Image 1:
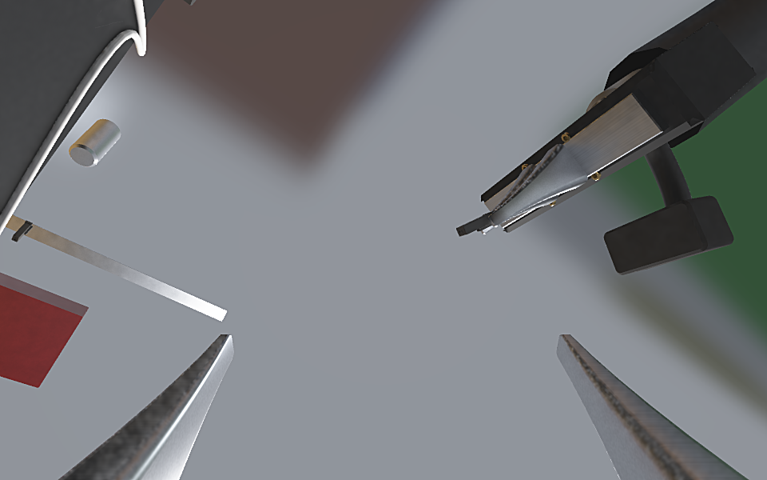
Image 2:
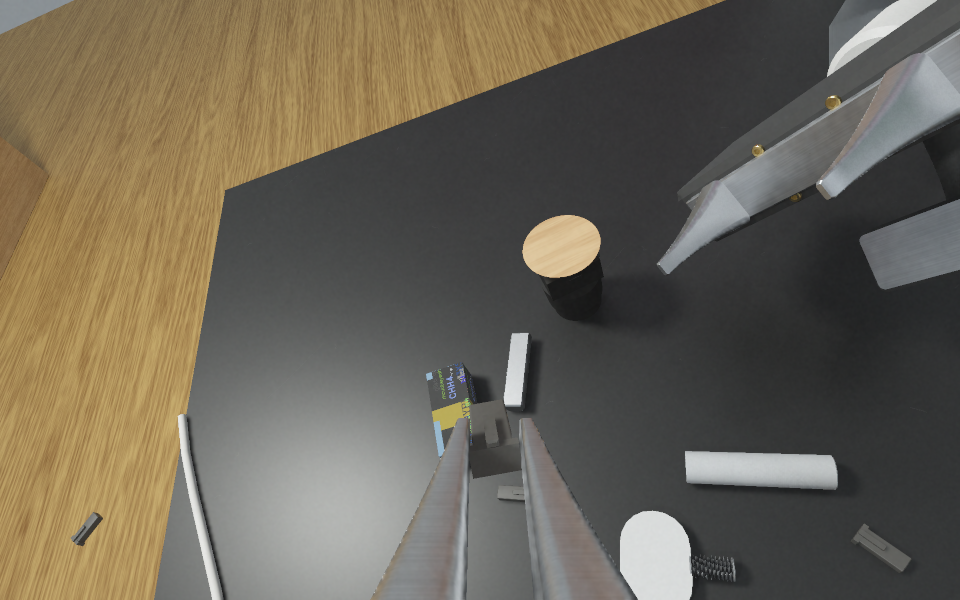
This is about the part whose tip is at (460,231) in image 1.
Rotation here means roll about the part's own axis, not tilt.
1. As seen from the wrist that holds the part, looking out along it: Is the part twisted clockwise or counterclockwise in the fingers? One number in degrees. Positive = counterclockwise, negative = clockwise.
9

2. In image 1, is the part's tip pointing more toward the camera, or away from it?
toward
